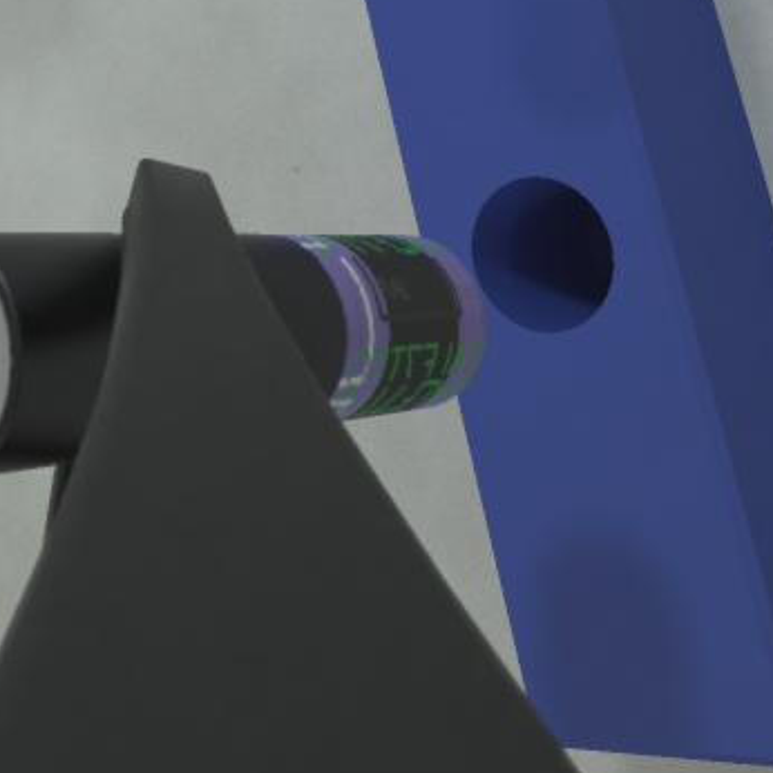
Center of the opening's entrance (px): [539, 254]
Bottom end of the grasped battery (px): [410, 321]
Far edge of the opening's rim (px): [474, 267]
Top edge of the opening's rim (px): [520, 178]
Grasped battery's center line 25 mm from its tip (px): [266, 331]
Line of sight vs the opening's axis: 30°
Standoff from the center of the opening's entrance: 3.97 cm

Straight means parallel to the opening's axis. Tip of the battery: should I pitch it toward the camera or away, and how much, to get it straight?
Toward, 3°

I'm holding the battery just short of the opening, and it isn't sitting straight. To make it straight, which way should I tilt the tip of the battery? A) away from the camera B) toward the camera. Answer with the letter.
B

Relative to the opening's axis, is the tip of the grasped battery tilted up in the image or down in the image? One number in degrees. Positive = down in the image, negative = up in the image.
4

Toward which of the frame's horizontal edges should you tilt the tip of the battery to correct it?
Toward the top edge

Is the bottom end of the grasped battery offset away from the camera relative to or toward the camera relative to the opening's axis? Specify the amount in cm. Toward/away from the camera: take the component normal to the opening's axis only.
Toward, 0.60 cm

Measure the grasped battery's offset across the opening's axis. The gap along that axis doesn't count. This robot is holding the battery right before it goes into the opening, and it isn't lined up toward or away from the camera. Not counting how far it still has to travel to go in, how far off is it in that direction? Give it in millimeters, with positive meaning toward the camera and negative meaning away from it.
+6.0 mm
